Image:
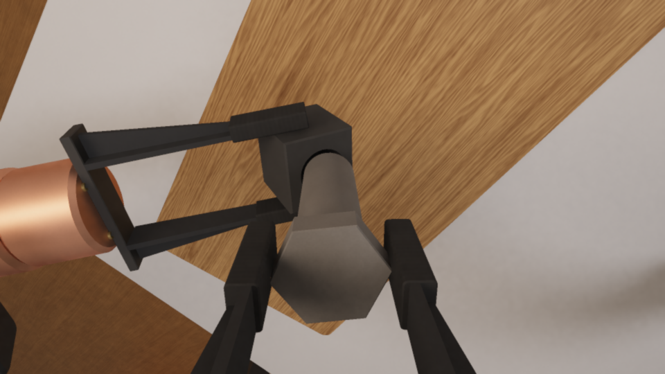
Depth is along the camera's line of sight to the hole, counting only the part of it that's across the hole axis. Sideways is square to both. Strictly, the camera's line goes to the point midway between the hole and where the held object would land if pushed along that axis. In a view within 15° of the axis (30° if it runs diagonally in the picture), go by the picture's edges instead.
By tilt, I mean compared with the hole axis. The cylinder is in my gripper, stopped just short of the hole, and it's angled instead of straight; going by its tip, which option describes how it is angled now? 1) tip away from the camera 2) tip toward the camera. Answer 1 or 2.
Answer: 1
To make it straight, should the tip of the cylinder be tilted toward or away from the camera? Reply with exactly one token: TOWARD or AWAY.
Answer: TOWARD
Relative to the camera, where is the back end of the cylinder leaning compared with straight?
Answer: Toward the camera
